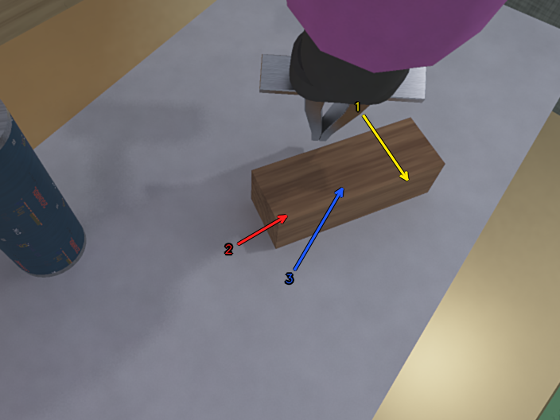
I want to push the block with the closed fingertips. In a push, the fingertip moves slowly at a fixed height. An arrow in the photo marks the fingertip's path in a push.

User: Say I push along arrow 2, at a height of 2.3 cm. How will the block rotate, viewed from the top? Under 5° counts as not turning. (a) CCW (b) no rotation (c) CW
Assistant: b
